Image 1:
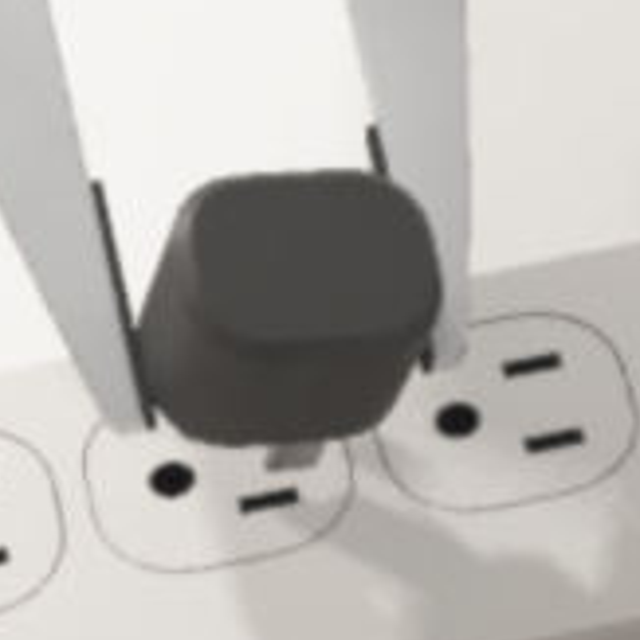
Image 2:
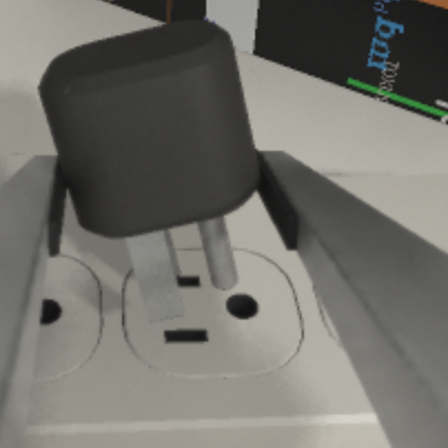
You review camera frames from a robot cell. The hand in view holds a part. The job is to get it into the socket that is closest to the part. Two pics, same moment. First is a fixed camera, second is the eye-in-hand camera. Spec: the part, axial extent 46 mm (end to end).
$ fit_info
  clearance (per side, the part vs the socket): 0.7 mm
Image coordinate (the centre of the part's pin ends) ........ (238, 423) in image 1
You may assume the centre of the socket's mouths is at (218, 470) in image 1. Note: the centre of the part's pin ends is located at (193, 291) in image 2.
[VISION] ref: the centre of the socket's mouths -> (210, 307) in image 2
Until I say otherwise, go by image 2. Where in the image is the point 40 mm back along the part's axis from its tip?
(140, 82)
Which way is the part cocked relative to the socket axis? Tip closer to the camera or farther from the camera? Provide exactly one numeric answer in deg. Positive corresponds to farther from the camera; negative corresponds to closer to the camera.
-14
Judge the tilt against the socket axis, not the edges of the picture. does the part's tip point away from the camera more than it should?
no
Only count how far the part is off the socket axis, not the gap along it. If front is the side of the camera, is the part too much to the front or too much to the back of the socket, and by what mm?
Too much to the front, 2.2 mm.
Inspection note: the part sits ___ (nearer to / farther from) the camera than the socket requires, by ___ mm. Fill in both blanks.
Nearer to, 2.2 mm
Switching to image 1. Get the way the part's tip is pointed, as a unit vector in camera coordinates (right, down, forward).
[-0.29, 0.36, 0.89]
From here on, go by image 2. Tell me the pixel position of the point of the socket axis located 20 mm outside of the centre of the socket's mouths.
(217, 228)
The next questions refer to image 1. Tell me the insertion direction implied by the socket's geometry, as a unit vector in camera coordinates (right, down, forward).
[0.01, 0.57, 0.82]
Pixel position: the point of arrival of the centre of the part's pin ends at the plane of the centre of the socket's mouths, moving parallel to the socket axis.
(244, 454)
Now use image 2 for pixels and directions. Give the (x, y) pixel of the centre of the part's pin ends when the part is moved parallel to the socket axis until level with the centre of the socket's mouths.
(192, 314)
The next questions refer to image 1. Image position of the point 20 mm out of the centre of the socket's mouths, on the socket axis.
(199, 368)
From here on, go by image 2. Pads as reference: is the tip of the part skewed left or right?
right
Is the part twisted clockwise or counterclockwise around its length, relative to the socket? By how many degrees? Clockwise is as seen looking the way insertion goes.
0 degrees
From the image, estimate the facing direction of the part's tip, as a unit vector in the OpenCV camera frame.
[0.24, 0.91, 0.33]
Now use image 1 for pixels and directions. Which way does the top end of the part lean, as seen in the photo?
Right
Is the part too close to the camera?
No.
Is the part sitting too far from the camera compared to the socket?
Yes
